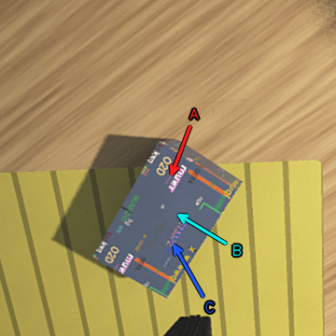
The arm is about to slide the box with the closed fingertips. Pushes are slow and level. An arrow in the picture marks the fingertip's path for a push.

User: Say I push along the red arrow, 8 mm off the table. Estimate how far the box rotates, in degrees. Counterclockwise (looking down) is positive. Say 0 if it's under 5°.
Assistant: 14
